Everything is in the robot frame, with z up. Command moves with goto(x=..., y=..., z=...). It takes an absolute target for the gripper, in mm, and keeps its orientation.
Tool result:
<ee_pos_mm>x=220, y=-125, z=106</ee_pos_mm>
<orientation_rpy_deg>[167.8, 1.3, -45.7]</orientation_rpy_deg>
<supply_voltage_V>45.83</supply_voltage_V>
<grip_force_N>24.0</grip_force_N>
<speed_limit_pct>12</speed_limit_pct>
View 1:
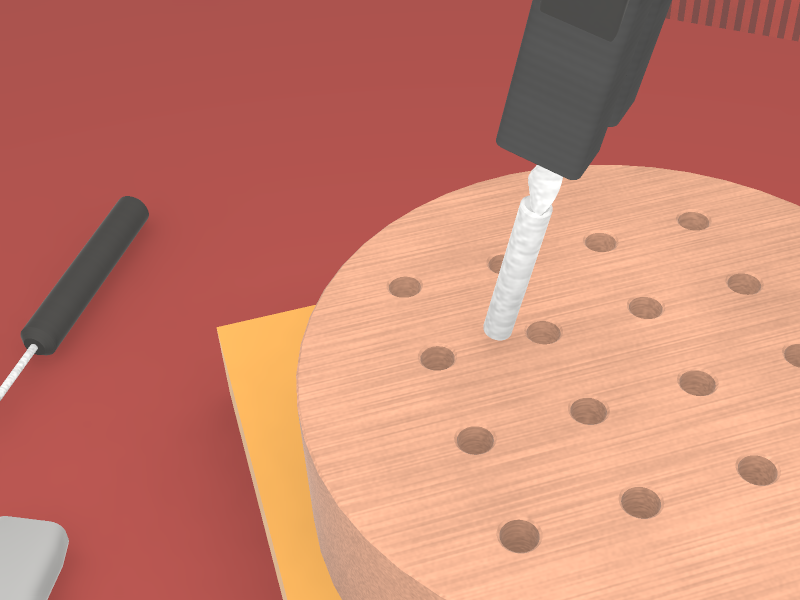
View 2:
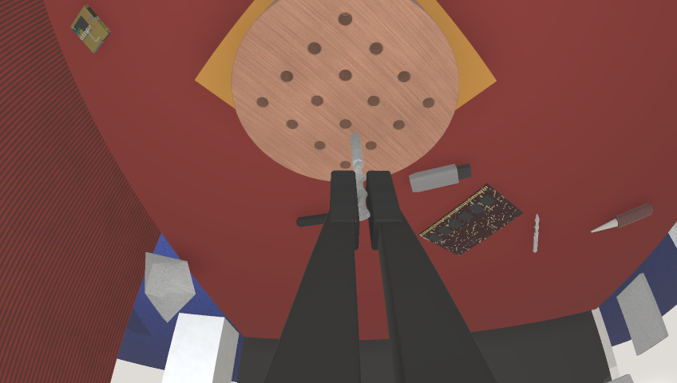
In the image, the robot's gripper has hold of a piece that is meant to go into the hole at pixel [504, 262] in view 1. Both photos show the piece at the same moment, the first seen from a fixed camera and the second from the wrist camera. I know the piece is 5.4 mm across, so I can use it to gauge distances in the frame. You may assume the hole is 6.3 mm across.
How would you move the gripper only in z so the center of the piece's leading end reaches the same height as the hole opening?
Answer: goto(x=220, y=-125, z=104)
